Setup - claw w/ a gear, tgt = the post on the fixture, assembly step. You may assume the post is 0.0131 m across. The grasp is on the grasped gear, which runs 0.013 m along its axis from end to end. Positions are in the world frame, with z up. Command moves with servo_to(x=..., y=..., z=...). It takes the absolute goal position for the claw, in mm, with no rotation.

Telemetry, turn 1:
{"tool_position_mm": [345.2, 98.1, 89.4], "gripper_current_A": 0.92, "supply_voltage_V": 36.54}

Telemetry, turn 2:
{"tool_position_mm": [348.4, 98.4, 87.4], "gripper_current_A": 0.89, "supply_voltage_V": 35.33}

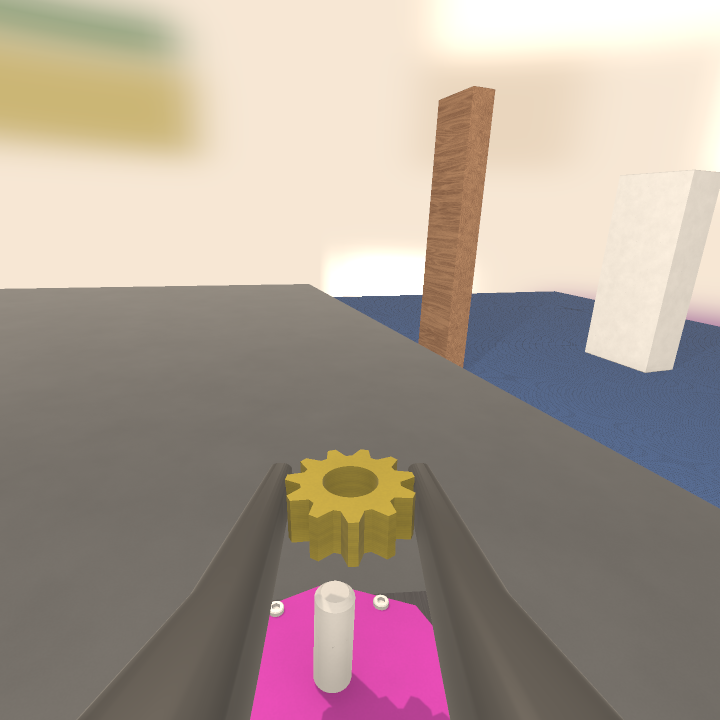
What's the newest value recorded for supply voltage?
35.33 V
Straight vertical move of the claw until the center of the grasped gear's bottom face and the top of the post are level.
servo_to(x=348.4, y=98.4, z=56.7)
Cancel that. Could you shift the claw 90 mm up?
servo_to(x=348.4, y=98.4, z=177.4)
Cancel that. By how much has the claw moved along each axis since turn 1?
[3.2, 0.3, -2.0]
